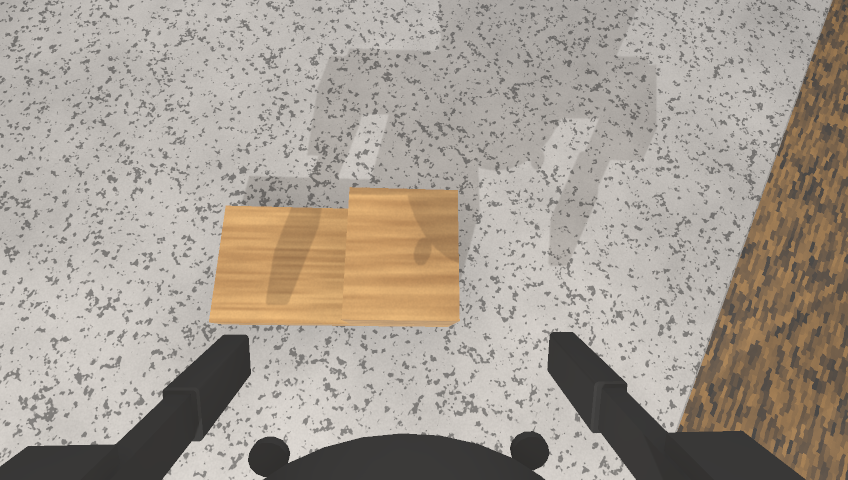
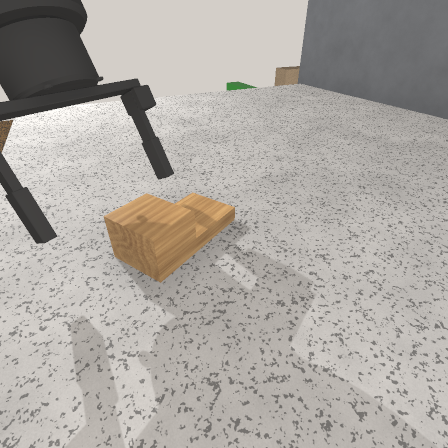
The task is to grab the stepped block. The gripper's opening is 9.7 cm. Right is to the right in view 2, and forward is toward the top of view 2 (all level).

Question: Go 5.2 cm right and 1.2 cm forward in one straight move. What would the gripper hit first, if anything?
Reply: The stepped block
